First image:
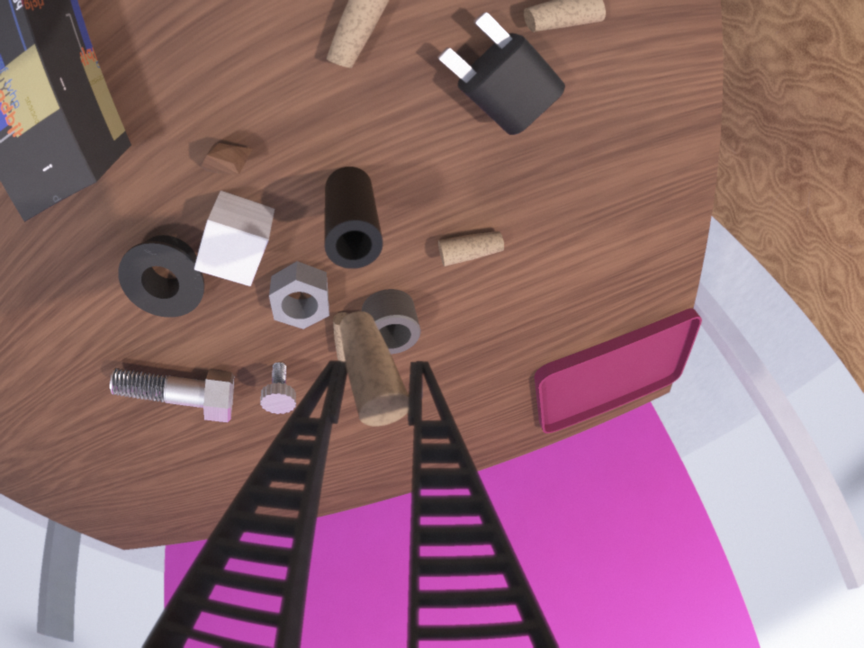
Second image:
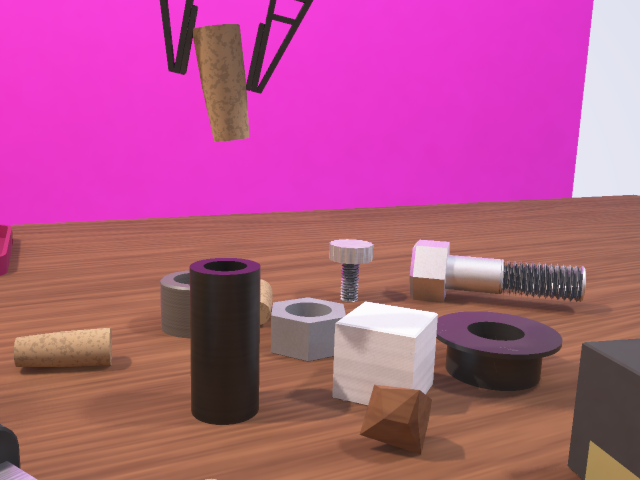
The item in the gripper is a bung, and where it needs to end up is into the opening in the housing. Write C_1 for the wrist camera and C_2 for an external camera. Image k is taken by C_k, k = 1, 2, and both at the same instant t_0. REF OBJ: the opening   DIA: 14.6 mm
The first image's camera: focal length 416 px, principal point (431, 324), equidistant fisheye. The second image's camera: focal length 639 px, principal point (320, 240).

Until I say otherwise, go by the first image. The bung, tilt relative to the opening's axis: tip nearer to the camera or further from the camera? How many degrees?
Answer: further, 1°
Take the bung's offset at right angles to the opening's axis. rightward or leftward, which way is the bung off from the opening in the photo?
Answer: leftward
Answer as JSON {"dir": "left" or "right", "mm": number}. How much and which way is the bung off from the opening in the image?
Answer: {"dir": "left", "mm": 1.9}
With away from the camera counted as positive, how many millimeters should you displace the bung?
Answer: -2.3 mm
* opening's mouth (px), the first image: (353, 245)
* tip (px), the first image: (356, 324)
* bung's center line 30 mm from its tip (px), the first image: (380, 396)
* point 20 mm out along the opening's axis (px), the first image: (357, 277)
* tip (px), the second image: (231, 139)
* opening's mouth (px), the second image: (225, 265)
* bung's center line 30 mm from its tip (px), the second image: (218, 43)
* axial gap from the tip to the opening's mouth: 41.7 mm
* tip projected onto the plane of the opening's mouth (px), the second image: (231, 264)
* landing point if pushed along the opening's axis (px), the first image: (349, 250)
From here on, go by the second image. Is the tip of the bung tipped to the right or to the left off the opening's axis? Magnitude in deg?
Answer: right, 8°
